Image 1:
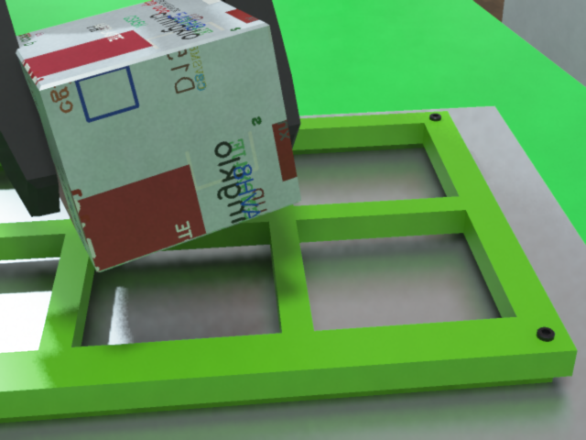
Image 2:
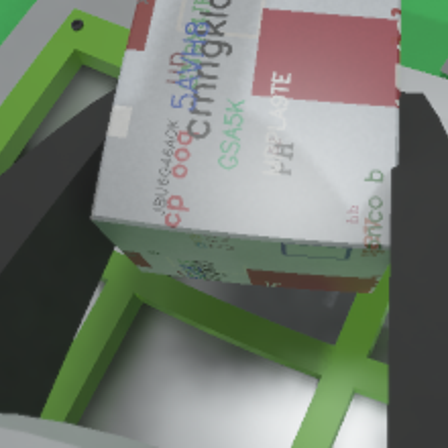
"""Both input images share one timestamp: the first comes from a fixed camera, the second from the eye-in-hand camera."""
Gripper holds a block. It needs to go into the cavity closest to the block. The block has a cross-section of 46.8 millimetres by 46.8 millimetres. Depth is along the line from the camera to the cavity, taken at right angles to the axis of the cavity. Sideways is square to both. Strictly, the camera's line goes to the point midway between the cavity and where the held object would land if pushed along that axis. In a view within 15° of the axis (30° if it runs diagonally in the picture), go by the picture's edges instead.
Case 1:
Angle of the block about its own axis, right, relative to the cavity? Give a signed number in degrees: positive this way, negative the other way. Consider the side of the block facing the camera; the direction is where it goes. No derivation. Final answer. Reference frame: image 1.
19
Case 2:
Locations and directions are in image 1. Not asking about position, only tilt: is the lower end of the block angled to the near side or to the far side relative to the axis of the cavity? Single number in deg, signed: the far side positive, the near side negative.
-6
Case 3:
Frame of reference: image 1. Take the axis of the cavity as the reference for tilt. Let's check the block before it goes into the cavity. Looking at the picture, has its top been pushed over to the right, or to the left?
Left
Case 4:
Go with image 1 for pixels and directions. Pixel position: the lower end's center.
[172, 198]
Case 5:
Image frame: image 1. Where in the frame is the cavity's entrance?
[179, 278]
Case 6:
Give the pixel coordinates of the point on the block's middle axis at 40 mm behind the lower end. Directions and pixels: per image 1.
[130, 34]
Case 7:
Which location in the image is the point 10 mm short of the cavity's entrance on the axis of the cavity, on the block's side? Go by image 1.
[176, 245]
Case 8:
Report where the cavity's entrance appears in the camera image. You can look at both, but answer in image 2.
[279, 220]
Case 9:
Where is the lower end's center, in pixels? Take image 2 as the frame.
[265, 178]
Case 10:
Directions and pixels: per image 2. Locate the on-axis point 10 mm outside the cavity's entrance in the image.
[274, 203]
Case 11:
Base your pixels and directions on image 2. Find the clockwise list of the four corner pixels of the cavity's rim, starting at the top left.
[235, 112], [407, 171], [334, 345], [148, 266]
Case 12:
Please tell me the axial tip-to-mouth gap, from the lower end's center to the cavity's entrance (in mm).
23 mm
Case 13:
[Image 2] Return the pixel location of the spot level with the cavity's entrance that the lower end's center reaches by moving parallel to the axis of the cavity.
[278, 220]
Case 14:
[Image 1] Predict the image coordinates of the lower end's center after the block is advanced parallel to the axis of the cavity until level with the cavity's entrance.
[180, 277]
